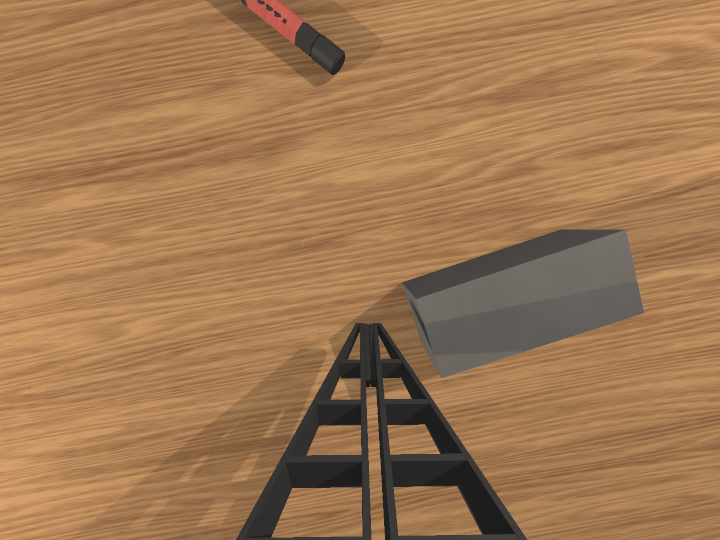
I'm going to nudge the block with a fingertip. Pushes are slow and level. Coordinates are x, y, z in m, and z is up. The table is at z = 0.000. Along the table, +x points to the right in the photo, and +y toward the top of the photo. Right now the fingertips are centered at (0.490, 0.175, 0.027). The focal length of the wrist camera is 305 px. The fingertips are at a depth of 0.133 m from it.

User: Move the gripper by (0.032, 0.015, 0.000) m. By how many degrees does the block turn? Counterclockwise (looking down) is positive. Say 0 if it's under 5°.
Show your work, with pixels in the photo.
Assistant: The push goes from (368, 327) to (441, 292).
In the photo, it goes mostly right.
The center of mass is at (507, 295). Projected to the push's height, it's at (516, 299).
The push's line passes above the center of mass.
Pushing right, above the center of mass, turns it clockwise.
Answer: -7

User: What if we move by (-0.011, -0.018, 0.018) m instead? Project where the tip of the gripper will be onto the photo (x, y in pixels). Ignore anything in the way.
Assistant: (340, 387)

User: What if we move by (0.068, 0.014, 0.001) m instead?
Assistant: (526, 296)
